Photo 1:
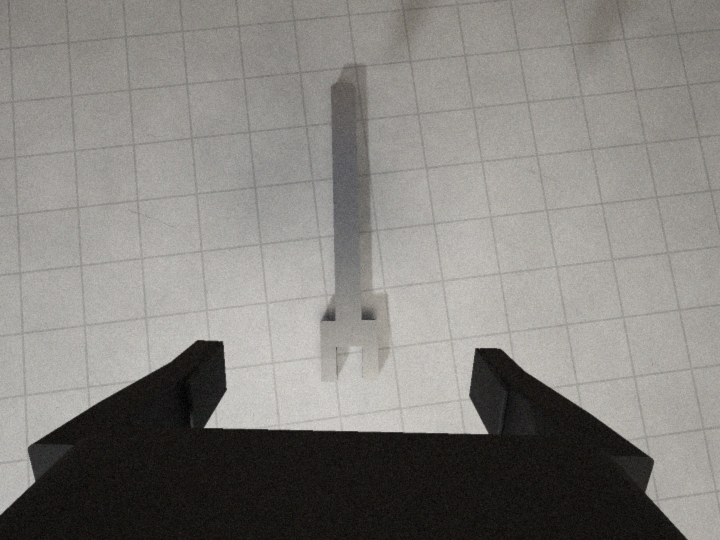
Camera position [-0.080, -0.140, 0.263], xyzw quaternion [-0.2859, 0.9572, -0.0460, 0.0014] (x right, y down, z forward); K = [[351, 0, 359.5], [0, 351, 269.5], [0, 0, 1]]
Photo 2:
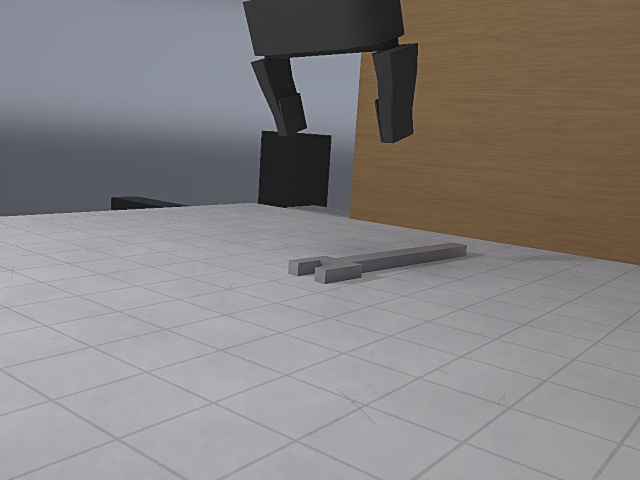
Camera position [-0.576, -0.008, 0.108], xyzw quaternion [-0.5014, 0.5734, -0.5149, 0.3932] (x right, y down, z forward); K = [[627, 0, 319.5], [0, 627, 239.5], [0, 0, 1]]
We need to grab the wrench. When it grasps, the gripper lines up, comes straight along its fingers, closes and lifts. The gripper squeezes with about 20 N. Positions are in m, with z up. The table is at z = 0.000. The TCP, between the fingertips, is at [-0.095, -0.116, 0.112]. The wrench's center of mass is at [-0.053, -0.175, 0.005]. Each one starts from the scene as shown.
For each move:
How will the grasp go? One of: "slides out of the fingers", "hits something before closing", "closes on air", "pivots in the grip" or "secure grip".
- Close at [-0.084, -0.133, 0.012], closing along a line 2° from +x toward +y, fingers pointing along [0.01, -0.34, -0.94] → slides out of the fingers
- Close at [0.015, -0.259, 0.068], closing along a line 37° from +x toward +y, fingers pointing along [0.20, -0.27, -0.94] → closes on air
